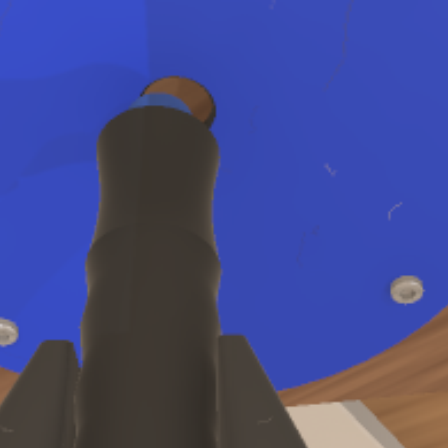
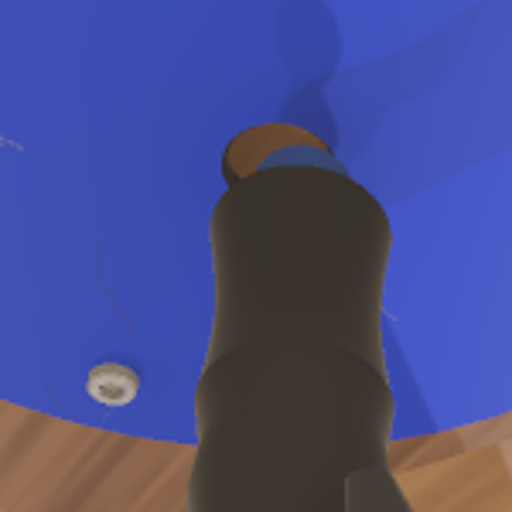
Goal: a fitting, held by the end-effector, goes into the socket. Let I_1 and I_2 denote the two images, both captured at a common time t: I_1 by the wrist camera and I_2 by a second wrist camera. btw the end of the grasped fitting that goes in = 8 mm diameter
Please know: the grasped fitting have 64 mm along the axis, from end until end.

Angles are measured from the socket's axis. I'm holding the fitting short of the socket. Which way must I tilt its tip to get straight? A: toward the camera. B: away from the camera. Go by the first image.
B
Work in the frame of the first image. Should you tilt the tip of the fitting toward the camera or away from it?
away
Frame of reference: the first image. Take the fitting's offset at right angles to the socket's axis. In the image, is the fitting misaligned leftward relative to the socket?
Yes
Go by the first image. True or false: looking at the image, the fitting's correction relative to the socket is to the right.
True
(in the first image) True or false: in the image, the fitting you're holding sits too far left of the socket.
True
